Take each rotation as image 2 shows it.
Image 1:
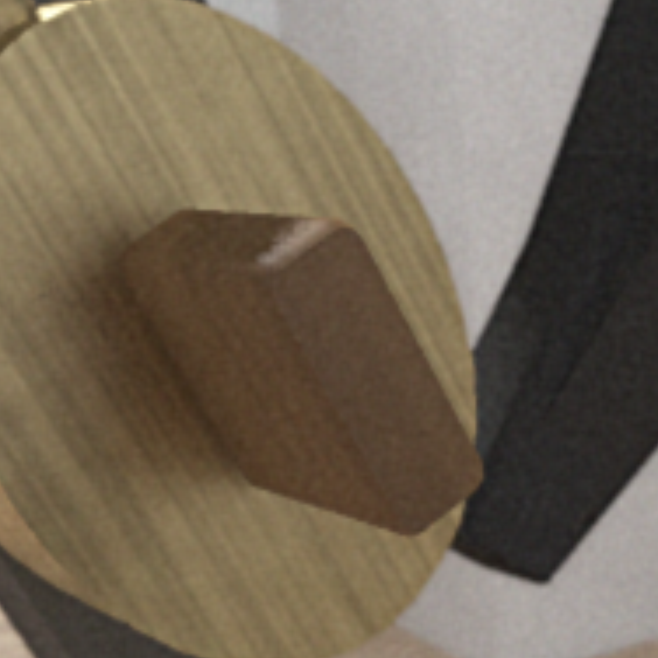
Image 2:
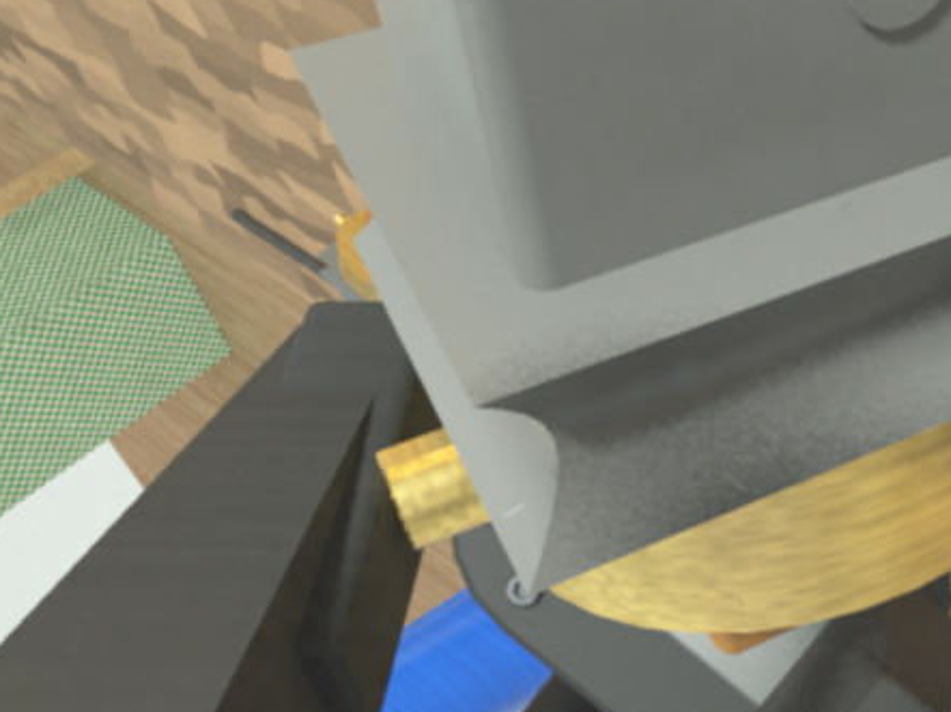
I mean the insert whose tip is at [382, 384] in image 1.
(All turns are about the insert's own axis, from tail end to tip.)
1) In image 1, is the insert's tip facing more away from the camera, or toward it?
Toward
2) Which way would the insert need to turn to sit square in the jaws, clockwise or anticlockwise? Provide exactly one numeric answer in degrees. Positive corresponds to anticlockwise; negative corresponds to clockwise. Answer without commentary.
-29
